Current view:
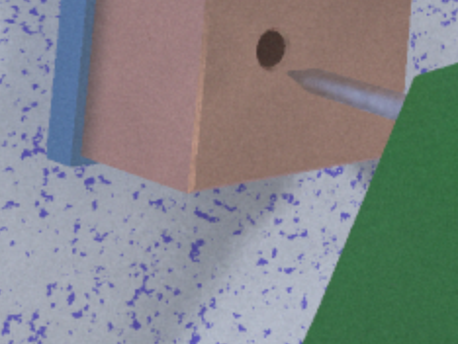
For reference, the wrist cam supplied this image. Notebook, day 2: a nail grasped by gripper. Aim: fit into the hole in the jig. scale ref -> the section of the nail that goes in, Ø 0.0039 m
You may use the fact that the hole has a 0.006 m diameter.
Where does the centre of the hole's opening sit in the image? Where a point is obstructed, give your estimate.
(273, 49)
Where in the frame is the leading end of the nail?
(288, 72)
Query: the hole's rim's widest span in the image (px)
37
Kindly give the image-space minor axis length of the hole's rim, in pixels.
28
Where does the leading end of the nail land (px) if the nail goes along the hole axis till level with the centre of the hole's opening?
(261, 67)
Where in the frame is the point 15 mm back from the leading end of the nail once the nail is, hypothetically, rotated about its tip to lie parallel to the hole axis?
(357, 86)
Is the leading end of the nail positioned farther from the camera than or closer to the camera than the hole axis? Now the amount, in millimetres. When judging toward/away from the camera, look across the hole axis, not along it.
1.7 mm closer
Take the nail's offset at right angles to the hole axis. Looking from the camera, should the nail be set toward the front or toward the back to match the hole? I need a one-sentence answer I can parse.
It should be set toward the back.
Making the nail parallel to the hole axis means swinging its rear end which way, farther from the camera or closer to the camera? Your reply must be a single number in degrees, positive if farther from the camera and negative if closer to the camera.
0.1
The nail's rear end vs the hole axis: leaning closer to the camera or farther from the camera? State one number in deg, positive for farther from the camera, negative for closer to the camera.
-0.1
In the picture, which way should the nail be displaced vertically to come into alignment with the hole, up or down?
Up
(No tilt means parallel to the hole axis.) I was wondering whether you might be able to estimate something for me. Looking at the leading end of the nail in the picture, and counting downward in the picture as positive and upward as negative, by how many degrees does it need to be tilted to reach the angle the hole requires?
+4.2°
